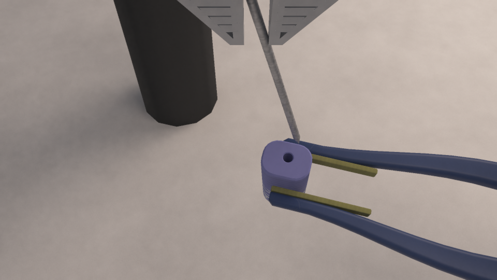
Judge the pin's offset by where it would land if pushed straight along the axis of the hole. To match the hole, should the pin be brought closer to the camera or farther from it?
Closer
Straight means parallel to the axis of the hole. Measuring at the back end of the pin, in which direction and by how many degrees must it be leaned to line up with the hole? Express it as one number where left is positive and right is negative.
-14°
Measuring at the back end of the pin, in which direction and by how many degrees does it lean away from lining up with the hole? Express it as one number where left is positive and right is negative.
+14°
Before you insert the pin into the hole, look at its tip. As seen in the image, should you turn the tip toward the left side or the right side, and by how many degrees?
The left side, 14 degrees
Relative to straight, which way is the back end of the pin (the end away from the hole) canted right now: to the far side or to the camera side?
Far side
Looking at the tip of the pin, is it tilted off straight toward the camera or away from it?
Toward
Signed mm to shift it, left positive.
3.5 mm
